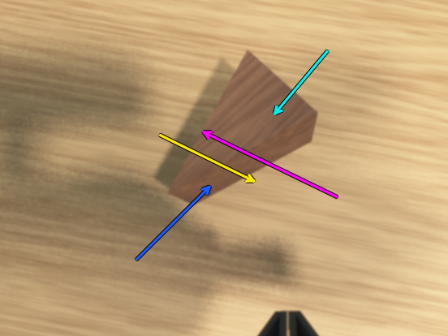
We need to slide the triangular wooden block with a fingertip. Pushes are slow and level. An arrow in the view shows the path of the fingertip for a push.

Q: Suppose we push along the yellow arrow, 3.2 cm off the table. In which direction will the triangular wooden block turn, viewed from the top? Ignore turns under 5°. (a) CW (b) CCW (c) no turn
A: b
